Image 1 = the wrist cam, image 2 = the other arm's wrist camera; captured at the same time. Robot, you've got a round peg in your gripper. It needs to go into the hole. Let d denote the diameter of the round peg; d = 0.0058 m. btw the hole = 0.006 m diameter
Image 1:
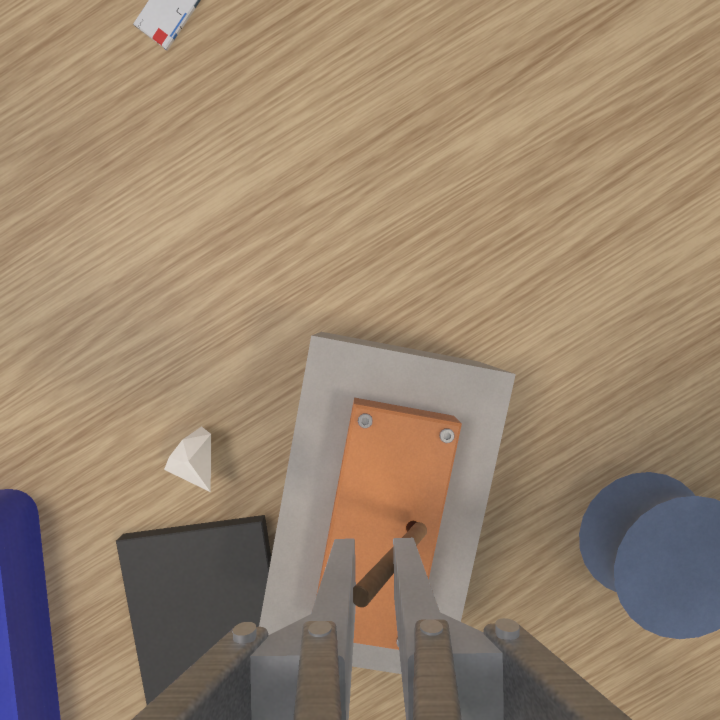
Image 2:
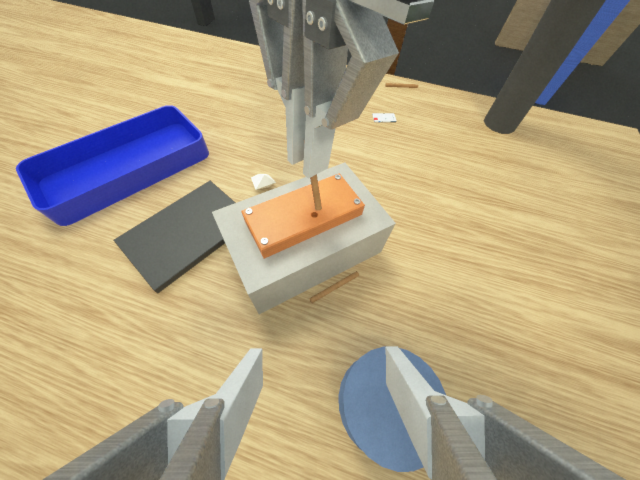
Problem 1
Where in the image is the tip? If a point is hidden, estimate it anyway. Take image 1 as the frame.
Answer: [420, 529]

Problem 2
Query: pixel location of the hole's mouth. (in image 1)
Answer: [413, 528]

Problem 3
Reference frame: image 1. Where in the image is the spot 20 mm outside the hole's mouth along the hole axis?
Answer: [420, 554]

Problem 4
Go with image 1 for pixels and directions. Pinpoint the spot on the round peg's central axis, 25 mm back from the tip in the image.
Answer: [399, 552]

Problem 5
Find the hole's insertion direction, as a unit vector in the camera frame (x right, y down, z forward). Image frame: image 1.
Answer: [-0.03, -0.09, 1.00]

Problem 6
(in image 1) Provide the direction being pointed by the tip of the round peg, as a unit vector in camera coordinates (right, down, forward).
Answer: [0.39, 0.04, 0.92]

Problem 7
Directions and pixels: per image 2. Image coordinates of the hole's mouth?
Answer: [314, 214]

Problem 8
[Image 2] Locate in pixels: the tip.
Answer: [318, 209]

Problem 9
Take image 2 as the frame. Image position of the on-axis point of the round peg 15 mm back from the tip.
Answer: [316, 193]

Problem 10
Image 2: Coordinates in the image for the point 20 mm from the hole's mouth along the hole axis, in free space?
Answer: [315, 199]

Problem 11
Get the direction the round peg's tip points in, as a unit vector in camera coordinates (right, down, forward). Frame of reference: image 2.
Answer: [0.14, 0.81, 0.57]

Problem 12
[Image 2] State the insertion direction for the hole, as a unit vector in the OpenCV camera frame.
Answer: [-0.05, 0.51, 0.86]

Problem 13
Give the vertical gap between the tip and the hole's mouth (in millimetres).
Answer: 7

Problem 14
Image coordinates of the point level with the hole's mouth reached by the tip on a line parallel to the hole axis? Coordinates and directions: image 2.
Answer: [318, 214]

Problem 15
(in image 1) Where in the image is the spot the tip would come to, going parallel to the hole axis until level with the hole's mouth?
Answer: [417, 521]

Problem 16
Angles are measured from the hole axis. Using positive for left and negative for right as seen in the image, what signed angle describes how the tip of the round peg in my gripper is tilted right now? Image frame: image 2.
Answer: -11°

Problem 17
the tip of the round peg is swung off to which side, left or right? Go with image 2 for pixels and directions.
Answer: right

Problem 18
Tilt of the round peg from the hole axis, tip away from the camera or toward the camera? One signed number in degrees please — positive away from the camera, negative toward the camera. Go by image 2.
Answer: -24

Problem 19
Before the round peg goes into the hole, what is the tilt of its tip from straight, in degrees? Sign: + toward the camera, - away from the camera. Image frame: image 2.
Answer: +24°

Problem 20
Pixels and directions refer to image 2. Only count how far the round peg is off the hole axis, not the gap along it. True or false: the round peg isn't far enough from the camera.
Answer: False

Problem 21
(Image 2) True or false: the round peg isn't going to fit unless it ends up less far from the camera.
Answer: True
